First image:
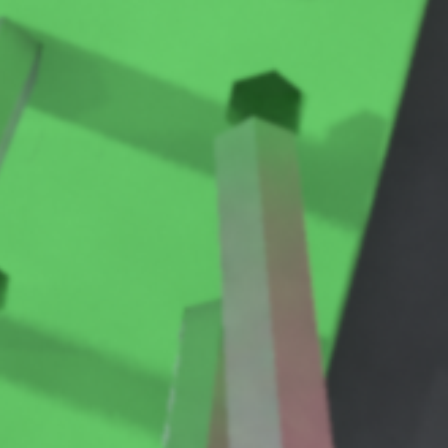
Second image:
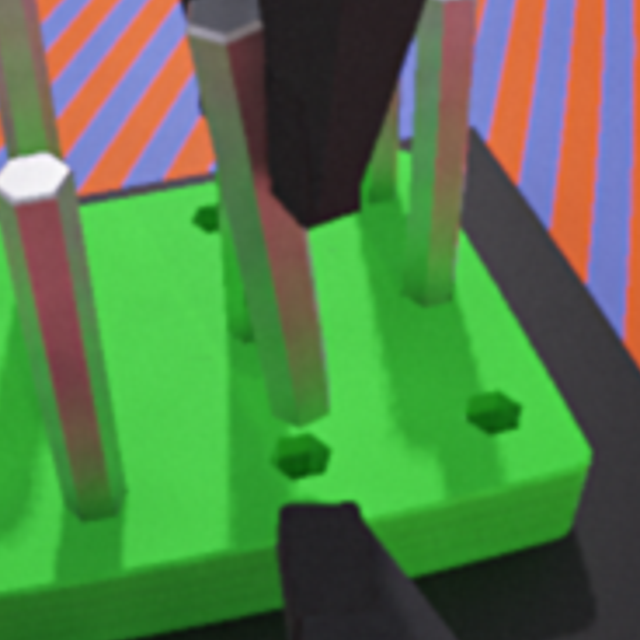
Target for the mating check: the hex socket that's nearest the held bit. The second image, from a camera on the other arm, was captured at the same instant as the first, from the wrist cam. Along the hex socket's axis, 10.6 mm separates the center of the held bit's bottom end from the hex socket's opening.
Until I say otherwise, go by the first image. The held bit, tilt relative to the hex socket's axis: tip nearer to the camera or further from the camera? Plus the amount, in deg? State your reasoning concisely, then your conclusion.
If it were straight, the held bit would be seen about 29° from end-on
It's seen about 38° from end-on
Its back end leans 38 - 29 = 9° further from the camera, so its tip points nearer to the camera
So: Nearer, 9°

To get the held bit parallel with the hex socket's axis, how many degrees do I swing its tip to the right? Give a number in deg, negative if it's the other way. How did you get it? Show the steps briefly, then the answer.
Tip at [254, 150]
30 mm back along its center line: [272, 358]
If it were straight, that would be at [238, 317]
The difference has a component of 37.9 px to the right
At about 11.39 px/mm, that's 37.9 / 11.39 = 3.3 mm
Its back end leans asin(3.3 / 30) = 6° that way, so its tip points to the left
So: 6

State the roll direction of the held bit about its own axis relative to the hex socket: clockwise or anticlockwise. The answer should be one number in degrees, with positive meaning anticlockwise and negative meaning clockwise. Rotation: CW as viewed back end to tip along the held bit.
13
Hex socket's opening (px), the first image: [266, 108]
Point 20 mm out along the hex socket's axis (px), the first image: [258, 200]
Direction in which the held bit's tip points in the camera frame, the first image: [-0.09, -0.60, 0.79]
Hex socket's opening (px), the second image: [301, 456]
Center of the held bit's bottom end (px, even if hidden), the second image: [302, 403]
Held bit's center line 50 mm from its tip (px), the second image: [254, 148]
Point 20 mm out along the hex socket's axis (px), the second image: [301, 360]
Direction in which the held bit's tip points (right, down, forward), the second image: [0.21, 0.66, 0.72]
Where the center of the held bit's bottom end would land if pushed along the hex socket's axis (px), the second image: [301, 451]
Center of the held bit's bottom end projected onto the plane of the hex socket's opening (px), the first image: [259, 104]

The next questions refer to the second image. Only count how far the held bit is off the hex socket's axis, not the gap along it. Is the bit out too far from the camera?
Yes

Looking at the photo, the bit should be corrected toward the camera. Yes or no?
Yes
